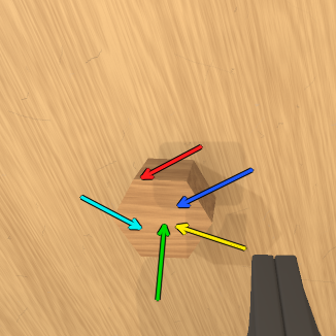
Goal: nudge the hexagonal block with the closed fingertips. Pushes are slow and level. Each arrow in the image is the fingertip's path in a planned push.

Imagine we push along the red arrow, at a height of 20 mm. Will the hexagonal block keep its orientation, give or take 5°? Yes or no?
No

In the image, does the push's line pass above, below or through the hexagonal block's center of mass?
Above it

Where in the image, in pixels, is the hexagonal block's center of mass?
(167, 207)

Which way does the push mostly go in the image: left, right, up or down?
left

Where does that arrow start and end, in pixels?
From (200, 146) to (142, 177)
